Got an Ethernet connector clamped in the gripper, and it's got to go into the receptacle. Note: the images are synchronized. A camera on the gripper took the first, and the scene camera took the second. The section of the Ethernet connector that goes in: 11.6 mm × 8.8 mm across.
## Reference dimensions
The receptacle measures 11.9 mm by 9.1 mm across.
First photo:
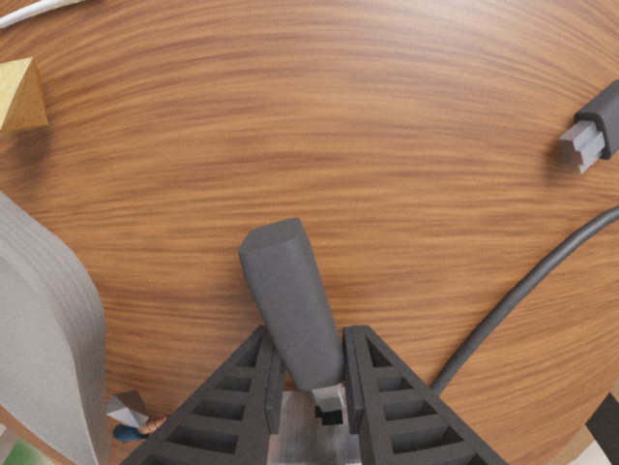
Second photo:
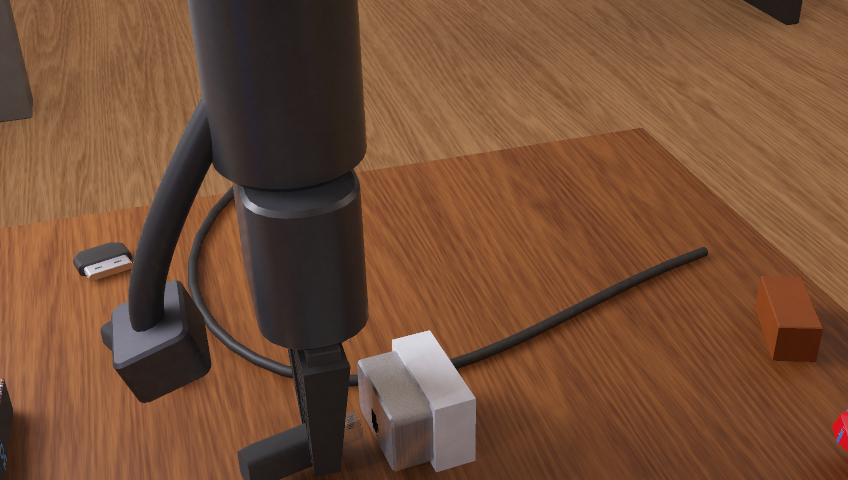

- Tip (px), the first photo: (332, 396)
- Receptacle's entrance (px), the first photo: (331, 410)
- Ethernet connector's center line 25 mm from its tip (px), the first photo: (310, 342)
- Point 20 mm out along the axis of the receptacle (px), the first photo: (326, 372)
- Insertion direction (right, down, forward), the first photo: [0.11, 0.94, 0.34]
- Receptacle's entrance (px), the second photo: (374, 421)
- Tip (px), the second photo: (357, 424)
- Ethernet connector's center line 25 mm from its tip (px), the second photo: (309, 444)
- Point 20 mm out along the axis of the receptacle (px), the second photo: (333, 432)
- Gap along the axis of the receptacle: 7.8 mm
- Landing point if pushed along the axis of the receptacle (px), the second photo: (373, 420)
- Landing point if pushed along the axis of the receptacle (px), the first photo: (334, 409)
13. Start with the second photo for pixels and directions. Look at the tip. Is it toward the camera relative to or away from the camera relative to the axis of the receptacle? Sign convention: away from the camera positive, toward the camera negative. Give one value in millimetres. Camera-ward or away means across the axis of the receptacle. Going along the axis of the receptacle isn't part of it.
0.8
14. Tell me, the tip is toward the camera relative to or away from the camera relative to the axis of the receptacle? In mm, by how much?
0.8 mm away
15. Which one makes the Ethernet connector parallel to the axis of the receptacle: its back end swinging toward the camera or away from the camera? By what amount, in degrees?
7 degrees away
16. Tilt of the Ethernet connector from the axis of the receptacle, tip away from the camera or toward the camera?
Away
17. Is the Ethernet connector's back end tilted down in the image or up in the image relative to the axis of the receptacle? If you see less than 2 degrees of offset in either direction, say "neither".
Down
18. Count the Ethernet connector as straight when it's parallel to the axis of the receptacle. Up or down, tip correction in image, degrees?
Down 6°
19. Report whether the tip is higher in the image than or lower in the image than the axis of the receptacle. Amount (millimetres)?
0.3 mm higher
